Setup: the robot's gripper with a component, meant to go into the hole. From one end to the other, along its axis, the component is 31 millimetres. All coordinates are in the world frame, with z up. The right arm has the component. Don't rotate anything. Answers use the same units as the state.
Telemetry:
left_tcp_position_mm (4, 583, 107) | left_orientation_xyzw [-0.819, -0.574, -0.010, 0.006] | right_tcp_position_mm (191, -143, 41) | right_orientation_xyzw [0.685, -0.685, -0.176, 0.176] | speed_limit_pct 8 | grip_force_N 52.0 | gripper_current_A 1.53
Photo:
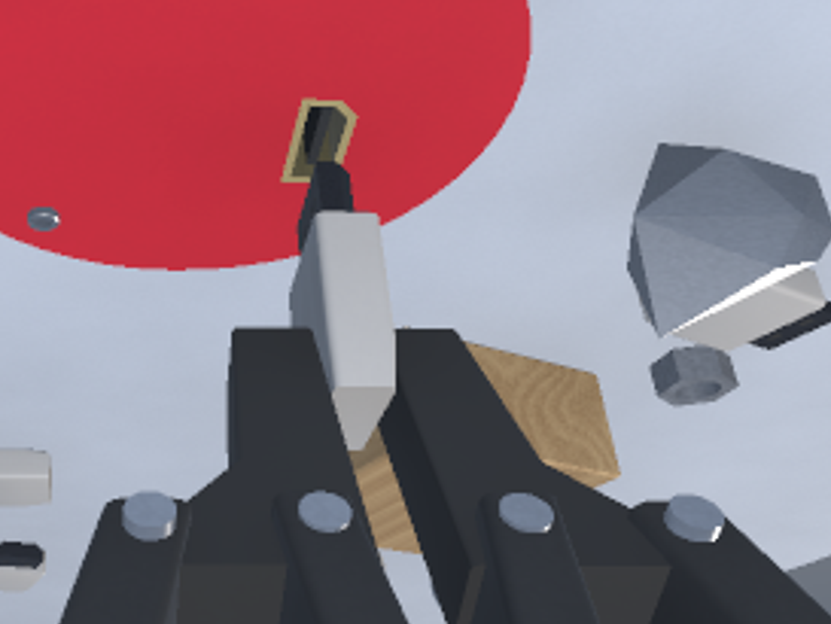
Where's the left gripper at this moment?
(4, 583, 107)

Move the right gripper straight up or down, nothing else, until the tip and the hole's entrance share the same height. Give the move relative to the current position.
(0, 0, -7)

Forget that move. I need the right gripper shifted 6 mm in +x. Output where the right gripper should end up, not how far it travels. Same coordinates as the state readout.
(197, -143, 41)
